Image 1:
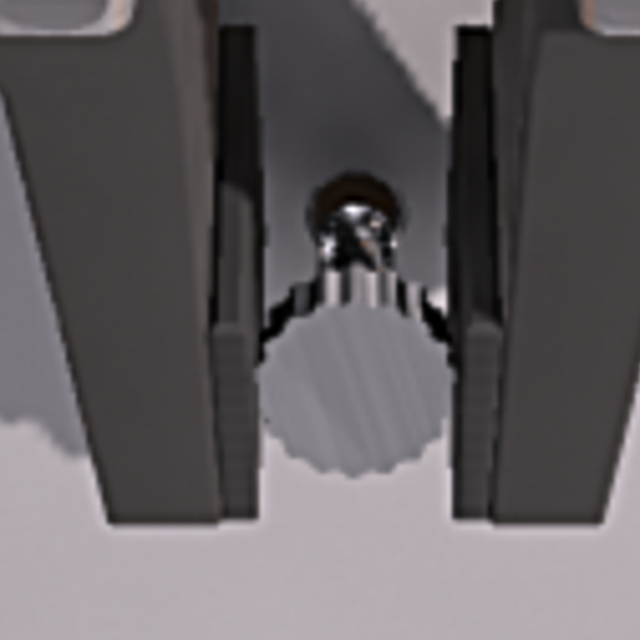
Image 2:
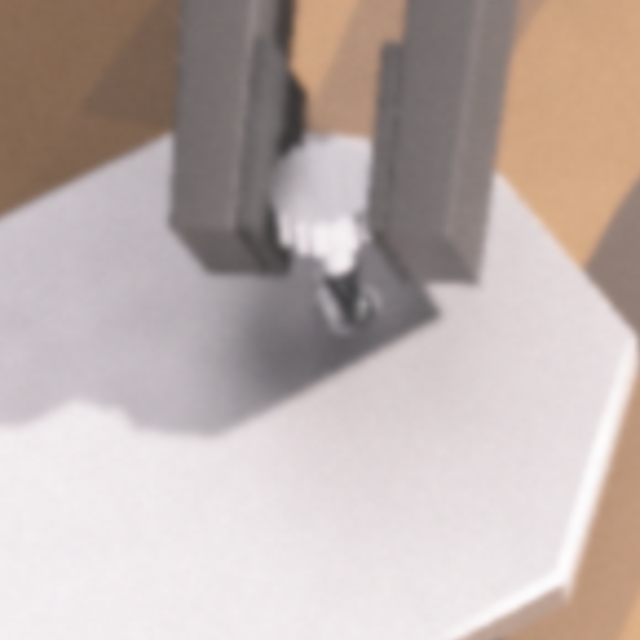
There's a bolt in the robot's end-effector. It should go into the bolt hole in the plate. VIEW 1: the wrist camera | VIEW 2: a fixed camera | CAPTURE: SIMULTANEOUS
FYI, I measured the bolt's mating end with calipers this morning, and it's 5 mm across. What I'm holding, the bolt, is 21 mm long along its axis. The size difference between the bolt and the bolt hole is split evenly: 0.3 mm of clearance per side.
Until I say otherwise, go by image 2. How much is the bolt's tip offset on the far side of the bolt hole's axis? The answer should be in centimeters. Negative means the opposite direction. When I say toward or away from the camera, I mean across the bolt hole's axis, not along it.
-0.1
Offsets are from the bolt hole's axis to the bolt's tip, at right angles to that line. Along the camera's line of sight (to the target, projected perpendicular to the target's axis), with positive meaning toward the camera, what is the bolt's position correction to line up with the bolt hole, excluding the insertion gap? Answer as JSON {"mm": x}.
{"mm": -1}
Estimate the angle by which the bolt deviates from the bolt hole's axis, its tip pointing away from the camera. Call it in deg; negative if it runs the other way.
0
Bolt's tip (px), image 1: (355, 238)
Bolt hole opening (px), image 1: (356, 216)
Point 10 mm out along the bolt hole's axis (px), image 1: (356, 284)
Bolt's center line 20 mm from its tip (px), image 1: (355, 384)
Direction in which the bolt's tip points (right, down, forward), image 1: [0.00, -0.48, 0.88]
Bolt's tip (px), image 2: (344, 315)
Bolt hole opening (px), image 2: (347, 305)
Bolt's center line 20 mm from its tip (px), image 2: (323, 188)
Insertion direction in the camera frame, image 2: [0.04, 0.75, 0.66]
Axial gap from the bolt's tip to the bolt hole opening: 0.0 cm
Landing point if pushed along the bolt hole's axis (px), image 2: (344, 316)
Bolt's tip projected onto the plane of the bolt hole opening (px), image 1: (355, 237)
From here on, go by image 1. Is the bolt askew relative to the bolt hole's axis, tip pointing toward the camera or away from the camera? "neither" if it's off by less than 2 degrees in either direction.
neither
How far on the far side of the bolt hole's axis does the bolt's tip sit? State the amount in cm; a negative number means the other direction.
0.2
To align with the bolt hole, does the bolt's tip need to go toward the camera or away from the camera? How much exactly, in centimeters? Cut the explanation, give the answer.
Toward, 0.2 cm
